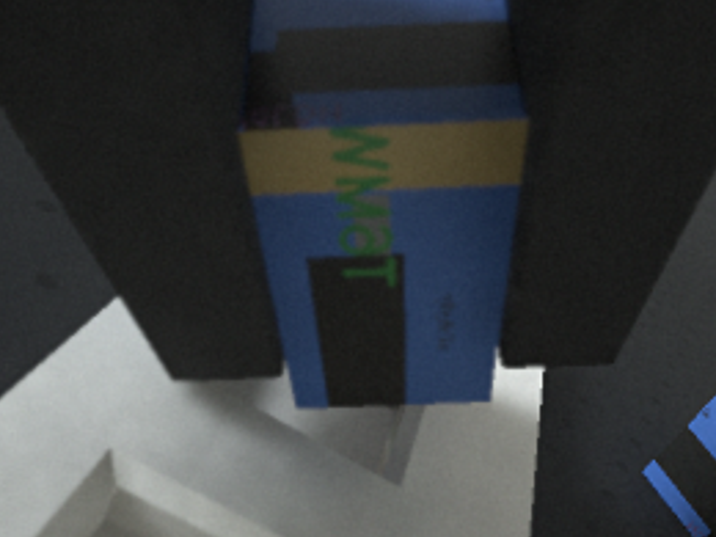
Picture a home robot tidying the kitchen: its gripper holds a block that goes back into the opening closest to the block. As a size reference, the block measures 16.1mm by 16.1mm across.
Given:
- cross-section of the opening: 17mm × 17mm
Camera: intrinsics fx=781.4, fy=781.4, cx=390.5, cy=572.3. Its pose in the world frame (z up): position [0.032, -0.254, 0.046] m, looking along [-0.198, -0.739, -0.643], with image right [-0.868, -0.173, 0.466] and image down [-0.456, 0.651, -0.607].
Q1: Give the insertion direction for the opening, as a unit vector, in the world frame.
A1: [0.00, 0.00, -1.00]
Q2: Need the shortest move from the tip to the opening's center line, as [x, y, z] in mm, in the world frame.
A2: [3.6, 1.2, 0.0]
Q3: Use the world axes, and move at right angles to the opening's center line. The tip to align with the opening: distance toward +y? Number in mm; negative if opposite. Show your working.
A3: Move to the right ≈ -3.5 mm, along [-1.00, 0.04, 0.00]
Move further from the camera ≈ -1.4 mm, along [-0.04, -1.00, 0.00]
y: -3.5 × 0.04 + -1.4 × -1.0 = 1.3 mm
Answer: 1.3
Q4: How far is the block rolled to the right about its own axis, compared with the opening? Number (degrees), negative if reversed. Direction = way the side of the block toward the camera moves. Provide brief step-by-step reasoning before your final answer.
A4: Across its tip, its midline runs from (299, 339) to (482, 332)
Matched to the opening, that would run from (303, 319) to (480, 352)
So it's rolled about 17° to the right
Answer: 17
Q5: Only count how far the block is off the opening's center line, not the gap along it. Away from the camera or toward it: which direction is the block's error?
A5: Away from the camera.
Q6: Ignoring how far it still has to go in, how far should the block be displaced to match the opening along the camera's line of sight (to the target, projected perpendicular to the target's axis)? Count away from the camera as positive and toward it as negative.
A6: -1.4 mm
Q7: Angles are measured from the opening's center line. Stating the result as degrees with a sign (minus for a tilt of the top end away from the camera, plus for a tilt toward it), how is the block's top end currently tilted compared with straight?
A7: +24°
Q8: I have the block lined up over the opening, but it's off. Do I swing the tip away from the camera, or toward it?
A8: Toward the camera.
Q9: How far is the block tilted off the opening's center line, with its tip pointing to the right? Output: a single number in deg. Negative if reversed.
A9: 23
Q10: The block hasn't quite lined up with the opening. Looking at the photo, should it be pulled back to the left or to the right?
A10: It should be pulled back to the left.
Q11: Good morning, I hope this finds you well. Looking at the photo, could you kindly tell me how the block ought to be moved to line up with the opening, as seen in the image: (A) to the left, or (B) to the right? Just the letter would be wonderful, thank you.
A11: A
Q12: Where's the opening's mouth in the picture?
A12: (324, 372)
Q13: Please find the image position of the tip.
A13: (390, 335)
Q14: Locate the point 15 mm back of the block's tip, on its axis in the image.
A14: (384, 181)
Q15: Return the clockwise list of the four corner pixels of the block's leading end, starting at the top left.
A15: (301, 274), (475, 267), (490, 404), (296, 412)
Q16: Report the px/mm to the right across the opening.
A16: 11.3
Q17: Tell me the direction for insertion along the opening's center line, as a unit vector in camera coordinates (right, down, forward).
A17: [-0.47, 0.61, 0.64]
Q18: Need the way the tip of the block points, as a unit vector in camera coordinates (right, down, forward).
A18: [0.03, 0.46, 0.89]
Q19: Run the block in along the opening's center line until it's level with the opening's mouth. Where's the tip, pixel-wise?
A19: (361, 385)
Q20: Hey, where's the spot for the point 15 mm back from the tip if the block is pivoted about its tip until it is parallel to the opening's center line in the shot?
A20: (483, 176)
